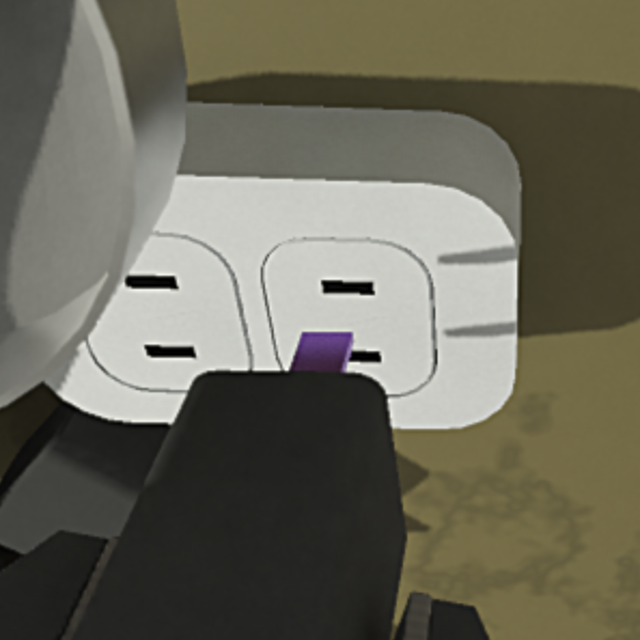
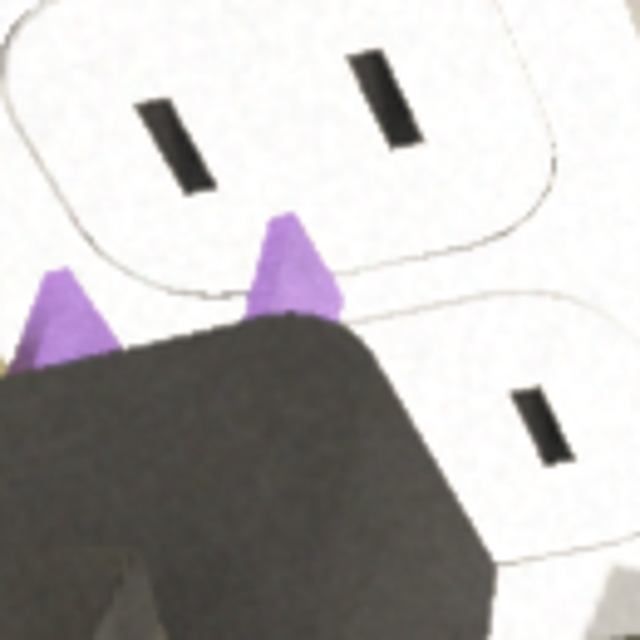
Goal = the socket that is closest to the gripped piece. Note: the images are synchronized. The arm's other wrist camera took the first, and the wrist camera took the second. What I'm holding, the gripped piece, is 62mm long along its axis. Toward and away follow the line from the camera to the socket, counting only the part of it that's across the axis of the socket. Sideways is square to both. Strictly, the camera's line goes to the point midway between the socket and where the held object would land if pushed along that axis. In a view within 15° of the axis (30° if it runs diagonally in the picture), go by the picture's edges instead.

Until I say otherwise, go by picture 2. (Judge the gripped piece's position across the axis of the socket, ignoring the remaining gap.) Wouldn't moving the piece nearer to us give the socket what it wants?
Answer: Yes

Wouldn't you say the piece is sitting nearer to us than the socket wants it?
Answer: No

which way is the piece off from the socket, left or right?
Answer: left

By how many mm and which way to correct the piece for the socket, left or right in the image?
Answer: 2 mm right
